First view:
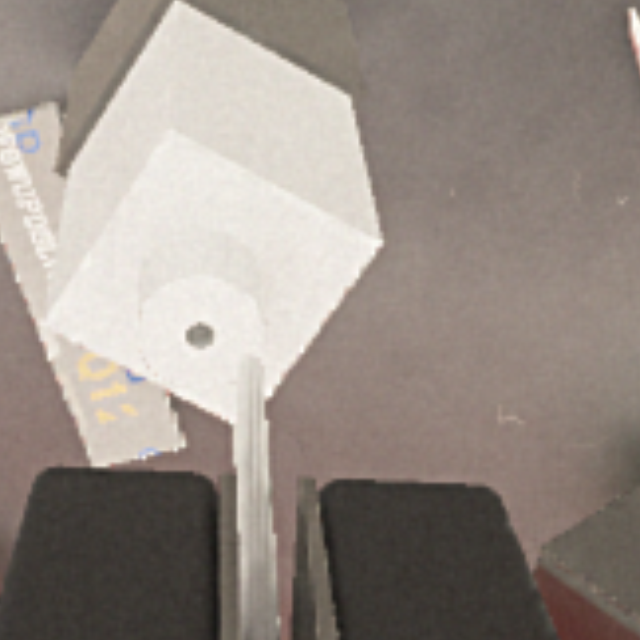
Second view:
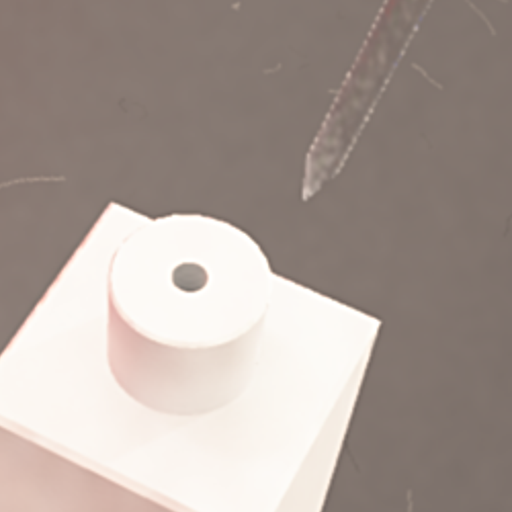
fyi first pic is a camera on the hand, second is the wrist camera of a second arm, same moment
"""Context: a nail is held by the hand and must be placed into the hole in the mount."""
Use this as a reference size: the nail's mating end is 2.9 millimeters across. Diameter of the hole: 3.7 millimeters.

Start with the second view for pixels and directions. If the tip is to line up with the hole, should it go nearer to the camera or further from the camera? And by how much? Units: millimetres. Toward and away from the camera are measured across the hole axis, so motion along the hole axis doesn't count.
Further, 3.3 mm
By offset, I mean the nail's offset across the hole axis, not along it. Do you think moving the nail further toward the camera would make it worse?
Yes
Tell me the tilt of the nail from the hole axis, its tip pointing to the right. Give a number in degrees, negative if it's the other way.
-12
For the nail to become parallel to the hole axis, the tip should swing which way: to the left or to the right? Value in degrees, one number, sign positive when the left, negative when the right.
-12
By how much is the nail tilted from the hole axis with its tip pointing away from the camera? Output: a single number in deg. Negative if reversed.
-3
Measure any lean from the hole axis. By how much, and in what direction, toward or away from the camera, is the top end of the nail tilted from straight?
3° away from the camera
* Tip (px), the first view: (247, 354)
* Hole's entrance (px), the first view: (200, 336)
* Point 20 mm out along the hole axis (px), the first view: (200, 433)
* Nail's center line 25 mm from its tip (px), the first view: (251, 446)
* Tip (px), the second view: (305, 197)
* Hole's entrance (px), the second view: (189, 277)
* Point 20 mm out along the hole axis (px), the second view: (204, 129)
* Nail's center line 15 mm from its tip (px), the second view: (375, 63)
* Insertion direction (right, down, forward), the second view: [-0.03, 0.48, 0.87]
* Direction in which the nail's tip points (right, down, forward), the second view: [-0.25, 0.49, 0.83]
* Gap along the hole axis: 17.2 mm
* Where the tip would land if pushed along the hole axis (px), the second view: (280, 318)
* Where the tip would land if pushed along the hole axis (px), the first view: (243, 275)
